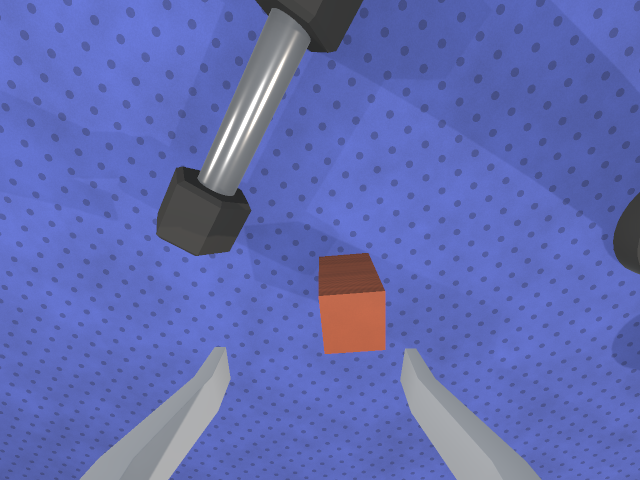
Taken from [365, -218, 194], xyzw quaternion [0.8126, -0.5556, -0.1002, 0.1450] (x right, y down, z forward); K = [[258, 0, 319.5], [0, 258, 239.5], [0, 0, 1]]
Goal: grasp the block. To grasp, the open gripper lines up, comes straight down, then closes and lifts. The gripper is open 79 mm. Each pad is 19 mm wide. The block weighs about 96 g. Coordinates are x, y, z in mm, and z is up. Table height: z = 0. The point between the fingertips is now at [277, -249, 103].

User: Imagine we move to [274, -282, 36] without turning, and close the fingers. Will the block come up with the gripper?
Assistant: Yes.

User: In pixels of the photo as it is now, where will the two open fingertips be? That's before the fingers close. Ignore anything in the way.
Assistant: [303, 303] and [413, 304]

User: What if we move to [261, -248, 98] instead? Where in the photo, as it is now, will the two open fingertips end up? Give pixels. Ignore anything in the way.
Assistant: [220, 377] and [381, 378]

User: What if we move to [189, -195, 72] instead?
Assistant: [128, 398] and [250, 399]
